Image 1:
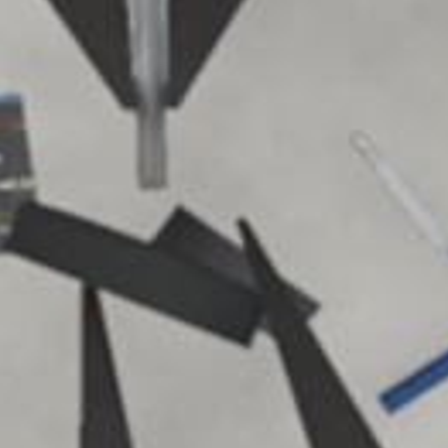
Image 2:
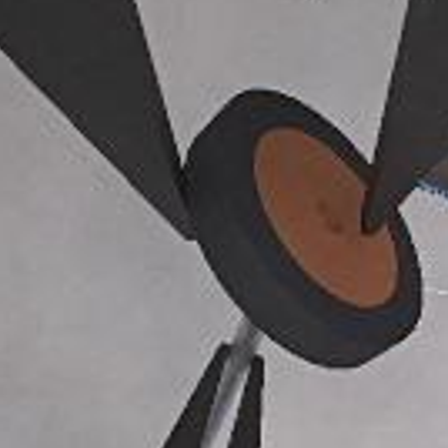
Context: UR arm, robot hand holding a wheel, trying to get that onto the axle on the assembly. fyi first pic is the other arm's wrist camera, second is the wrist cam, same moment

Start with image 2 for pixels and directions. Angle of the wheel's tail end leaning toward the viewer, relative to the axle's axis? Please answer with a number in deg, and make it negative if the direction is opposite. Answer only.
-8.8

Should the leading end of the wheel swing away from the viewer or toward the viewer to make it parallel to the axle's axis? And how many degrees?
away, 8.8°
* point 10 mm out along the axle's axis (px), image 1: (154, 245)
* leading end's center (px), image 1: (146, 251)

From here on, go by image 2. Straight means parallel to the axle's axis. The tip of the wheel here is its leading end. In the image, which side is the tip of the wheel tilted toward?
Left

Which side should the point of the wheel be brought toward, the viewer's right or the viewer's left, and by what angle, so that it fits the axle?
The viewer's right, 22.6°
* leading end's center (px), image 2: (293, 248)
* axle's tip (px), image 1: (152, 186)
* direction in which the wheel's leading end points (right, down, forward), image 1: [0.37, -0.93, -0.07]
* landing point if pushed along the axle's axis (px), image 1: (144, 196)
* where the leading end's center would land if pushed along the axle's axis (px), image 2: (276, 284)
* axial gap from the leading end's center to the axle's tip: 9.8 mm
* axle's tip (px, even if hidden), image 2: (261, 308)

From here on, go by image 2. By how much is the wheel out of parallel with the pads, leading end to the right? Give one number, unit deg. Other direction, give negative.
-42.2

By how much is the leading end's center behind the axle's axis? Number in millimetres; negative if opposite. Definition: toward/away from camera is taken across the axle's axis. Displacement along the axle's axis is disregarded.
6.5

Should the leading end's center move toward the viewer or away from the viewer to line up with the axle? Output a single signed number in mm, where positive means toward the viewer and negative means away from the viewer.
6.5
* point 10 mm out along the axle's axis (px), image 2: (277, 270)
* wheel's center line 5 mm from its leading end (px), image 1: (135, 278)
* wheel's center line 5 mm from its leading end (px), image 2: (313, 231)

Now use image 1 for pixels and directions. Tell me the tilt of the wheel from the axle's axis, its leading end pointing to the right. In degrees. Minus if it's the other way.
23.4

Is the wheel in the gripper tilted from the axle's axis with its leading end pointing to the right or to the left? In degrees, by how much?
right, 23.4°
